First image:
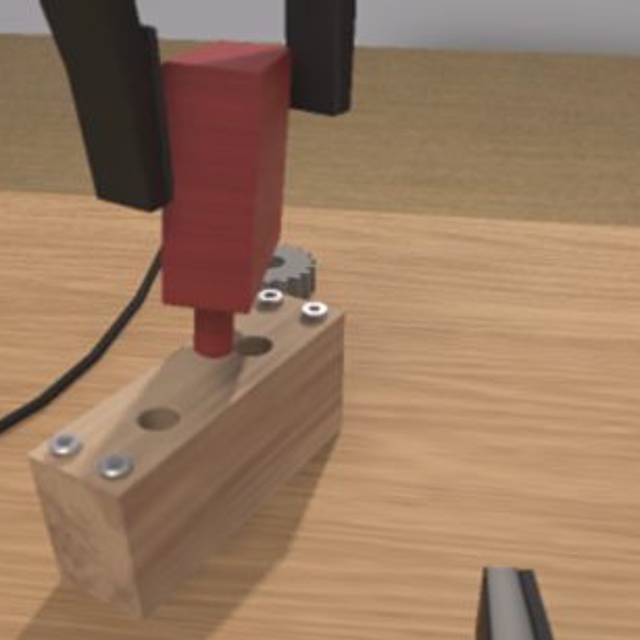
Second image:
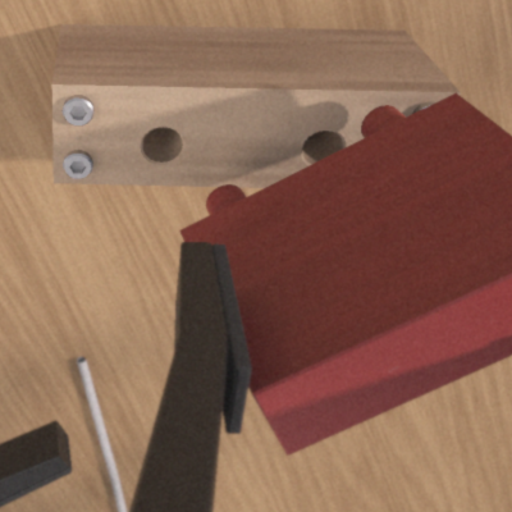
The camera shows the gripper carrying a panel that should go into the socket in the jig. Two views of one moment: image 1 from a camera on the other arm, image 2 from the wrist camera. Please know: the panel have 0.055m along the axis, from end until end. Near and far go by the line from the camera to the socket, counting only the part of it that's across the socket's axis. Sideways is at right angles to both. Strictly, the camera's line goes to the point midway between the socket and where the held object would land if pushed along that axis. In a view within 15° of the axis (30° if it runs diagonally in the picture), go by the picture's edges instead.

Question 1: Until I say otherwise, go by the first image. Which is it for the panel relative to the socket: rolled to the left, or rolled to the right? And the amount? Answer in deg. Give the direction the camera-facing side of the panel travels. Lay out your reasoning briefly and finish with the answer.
Across its leading end, its midline runs from [208, 321] to [244, 325]
Matched to the socket, that would run from [212, 318] to [241, 327]
So it's rolled about 27° to the right
=> 27° right

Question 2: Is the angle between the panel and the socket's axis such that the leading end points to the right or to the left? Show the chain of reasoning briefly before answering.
Leading end at [226, 323]
50 mm back along its center line: [235, 79]
If it were straight, that would be at [207, 85]
The difference has a component of 29.5 px to the right
At about 5.22 px/mm, that's 29.5 / 5.22 = 5.7 mm
Its back end leans asin(5.7 / 50) = 7° that way, so its leading end points to the left
=> left

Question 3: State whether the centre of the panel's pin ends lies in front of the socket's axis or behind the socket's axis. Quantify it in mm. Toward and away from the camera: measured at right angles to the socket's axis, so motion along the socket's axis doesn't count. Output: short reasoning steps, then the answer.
The first image: leading end at [226, 323], socket at [208, 379]
The second image: leading end at [300, 161], socket at [242, 147]
Let g be the gap along the axis, d the offset away from the first image's camera, and s the offset to the right in the first image
s ≈ 5.2 mm
In the first image it looks 12.2 mm out along the axis: 0.85 g + 0.53 d - 0.01 s = 12.2
In the second image it looks 10.4 mm across the axis (right is positive): 0.95 d + 0.32 s = 10.4
Solving: g = 8.7 mm, d = 9.2 mm
=> 9.2 mm behind

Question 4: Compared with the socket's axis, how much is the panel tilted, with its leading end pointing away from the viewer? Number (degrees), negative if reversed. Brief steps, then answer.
If it were straight, the panel would be seen about 61° from end-on
It's seen about 70° from end-on
Its back end leans 70 - 61 = 9° away from the viewer, so its leading end points toward the viewer
=> -9

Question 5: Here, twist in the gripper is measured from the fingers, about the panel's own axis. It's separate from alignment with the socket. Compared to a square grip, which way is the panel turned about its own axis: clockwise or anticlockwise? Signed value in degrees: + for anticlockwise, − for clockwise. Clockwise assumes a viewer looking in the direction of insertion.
+27
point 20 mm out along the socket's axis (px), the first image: [200, 298]
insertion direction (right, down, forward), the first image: [0.00, 0.76, 0.65]
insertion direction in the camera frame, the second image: [0.03, -0.53, 0.85]
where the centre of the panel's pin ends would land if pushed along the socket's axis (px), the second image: [292, 141]
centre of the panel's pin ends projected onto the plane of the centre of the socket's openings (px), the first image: [229, 356]
